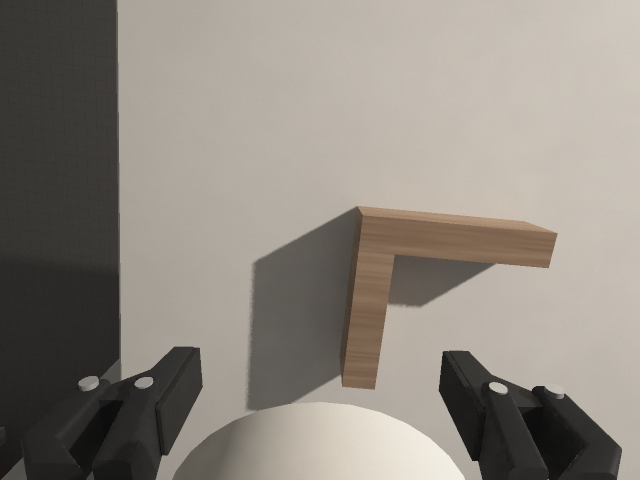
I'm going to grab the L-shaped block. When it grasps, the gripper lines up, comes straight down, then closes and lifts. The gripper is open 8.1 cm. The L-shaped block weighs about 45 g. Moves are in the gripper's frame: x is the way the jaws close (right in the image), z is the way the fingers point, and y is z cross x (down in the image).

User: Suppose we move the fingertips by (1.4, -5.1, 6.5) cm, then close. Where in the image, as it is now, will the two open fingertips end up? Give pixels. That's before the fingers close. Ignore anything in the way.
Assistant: (268, 194) and (437, 196)

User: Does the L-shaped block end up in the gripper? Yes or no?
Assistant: No
